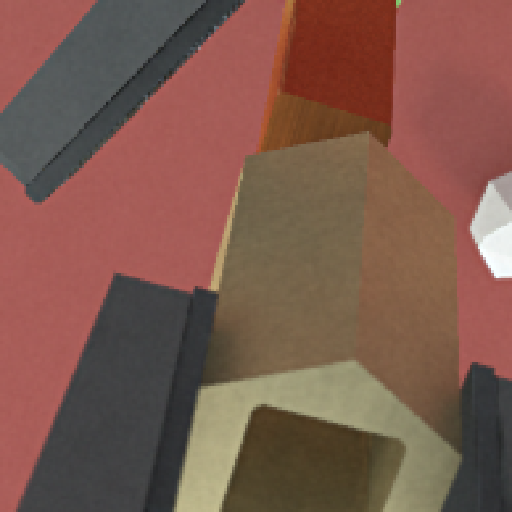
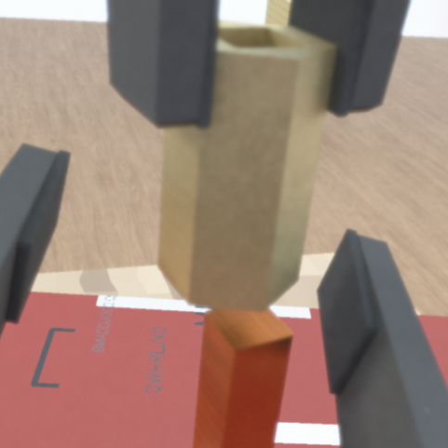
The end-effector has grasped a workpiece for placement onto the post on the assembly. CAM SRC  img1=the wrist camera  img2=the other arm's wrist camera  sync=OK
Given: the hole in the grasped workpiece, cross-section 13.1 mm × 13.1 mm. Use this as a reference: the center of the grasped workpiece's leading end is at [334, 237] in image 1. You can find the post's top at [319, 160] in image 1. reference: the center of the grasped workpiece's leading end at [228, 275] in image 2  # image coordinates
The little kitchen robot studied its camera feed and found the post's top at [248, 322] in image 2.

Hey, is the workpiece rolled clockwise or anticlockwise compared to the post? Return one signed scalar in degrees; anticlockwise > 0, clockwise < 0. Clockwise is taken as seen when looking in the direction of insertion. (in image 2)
1

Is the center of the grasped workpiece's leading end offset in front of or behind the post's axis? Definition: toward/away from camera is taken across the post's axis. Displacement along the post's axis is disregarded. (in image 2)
behind

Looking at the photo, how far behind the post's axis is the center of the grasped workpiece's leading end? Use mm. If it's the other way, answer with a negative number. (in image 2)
2

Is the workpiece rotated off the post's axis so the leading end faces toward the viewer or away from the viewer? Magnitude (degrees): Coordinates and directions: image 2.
0°

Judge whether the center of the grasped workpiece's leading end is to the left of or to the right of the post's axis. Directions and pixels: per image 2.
left

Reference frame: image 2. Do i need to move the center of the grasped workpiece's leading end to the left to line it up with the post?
no
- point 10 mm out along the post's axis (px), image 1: [314, 203]
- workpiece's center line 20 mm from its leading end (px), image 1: [324, 339]
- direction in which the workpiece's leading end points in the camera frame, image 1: [-0.01, -0.59, 0.81]
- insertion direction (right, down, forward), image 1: [-0.01, -0.59, 0.81]
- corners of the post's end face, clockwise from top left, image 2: [202, 311], [261, 298], [295, 334], [234, 350]
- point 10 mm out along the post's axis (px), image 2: [254, 277]
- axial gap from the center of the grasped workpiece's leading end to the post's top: 9 mm
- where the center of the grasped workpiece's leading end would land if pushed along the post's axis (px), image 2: [224, 315]
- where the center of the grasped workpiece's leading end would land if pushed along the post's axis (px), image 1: [338, 199]
